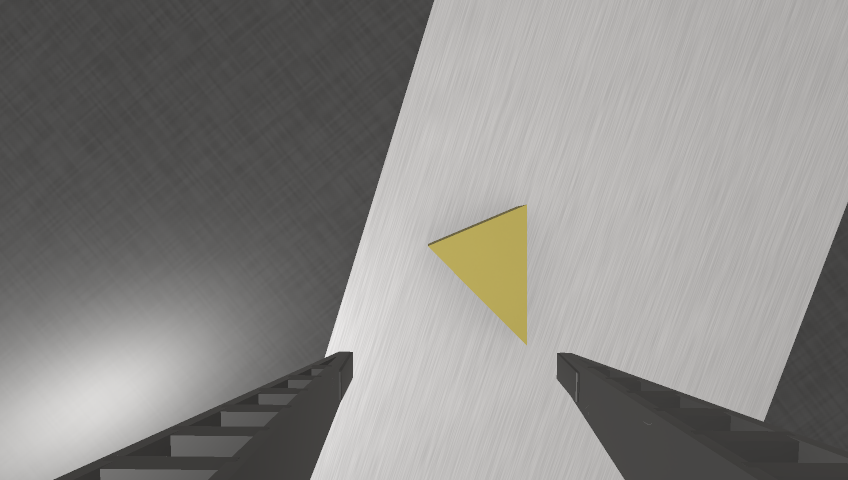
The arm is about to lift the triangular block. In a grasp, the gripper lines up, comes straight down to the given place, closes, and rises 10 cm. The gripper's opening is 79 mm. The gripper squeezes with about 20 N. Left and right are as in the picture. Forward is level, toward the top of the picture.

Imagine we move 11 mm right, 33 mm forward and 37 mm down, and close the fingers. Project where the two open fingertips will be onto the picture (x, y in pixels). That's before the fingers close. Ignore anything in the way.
[390, 267] and [551, 268]

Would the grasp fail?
No

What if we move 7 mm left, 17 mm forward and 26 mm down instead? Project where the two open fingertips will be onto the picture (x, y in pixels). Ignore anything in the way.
[351, 305] and [521, 306]

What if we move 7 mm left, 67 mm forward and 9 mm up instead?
[324, 190] and [548, 190]
